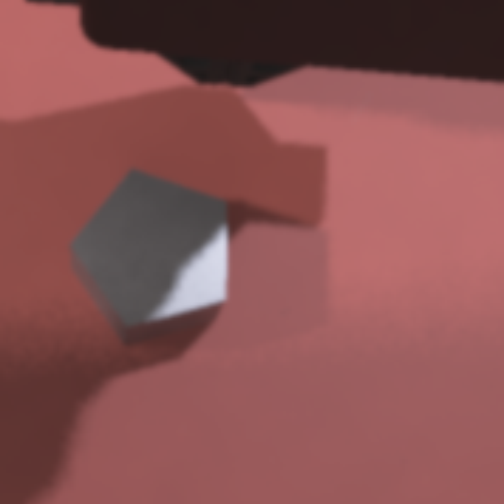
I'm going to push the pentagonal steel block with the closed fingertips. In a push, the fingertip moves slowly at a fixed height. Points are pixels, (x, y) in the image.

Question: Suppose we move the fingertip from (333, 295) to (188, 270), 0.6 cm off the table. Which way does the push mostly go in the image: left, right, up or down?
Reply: left

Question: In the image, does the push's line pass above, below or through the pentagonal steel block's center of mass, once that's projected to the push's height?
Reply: Through it

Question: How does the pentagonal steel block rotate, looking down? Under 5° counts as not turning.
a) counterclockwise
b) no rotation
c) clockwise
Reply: b
